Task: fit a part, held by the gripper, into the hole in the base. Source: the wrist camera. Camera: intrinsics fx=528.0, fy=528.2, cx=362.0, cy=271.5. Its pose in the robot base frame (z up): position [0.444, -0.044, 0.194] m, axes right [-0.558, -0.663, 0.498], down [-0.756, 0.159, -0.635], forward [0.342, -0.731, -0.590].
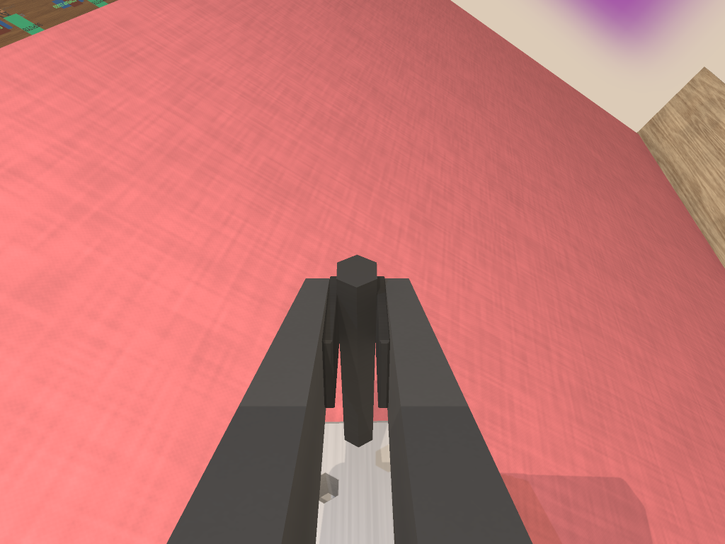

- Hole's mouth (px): (324,487)
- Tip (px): (358,432)
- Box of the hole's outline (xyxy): [310, 473, 338, 502]
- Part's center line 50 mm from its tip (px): (357,337)
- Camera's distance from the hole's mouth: 20.2 cm
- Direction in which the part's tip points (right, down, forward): [0.00, 0.71, 0.71]
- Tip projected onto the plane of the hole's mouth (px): (360,471)
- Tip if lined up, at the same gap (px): (319,448)
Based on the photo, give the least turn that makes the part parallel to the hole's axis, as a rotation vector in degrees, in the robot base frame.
[0, 2, -1]
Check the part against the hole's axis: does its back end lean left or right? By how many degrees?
Right, 0.8 deg
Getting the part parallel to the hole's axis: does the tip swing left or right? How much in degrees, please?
Right, 0.8 deg
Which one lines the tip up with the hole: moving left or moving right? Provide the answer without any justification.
Left
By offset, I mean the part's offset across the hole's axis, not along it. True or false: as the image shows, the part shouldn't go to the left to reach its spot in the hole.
False
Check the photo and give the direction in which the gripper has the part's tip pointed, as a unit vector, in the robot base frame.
[-0.29, -0.41, -0.87]
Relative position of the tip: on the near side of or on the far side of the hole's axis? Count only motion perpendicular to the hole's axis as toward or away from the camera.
Far side
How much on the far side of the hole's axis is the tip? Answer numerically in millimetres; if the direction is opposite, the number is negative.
4.1
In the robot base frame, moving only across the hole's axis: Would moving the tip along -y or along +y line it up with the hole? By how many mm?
+y, 11.8 mm
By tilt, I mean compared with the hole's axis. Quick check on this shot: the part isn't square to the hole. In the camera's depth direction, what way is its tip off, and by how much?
Away from the camera, 2.0°
